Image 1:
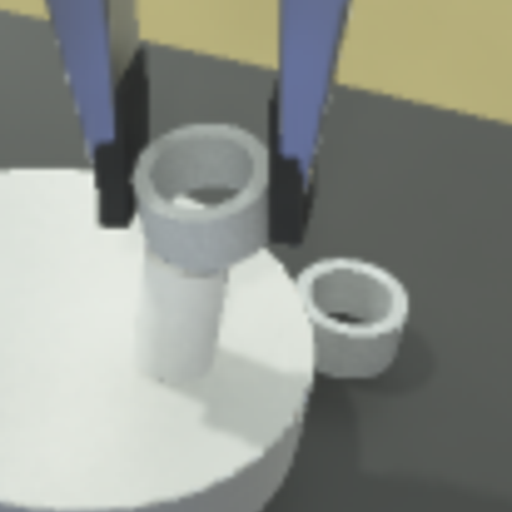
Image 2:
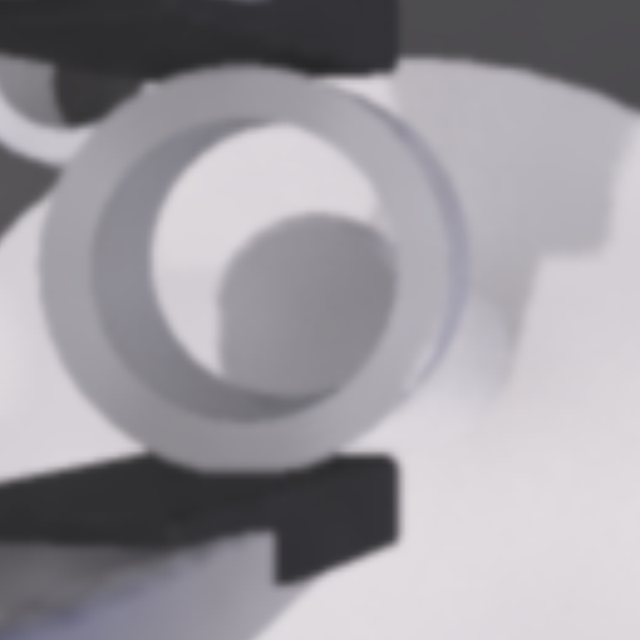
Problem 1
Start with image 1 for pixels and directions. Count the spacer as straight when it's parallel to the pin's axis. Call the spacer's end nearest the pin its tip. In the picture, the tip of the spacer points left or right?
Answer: right

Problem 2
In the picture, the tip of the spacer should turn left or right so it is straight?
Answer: left

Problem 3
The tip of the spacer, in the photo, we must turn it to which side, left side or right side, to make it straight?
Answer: left

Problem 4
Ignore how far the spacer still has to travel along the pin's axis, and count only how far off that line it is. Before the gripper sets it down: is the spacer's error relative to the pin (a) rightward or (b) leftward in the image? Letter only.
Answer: a

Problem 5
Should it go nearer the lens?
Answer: No

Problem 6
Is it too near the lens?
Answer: Yes

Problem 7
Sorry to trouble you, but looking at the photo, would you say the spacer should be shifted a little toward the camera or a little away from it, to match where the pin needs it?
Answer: away

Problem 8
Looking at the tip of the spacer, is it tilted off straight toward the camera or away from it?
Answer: Away

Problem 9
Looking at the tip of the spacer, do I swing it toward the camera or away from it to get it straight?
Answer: Toward
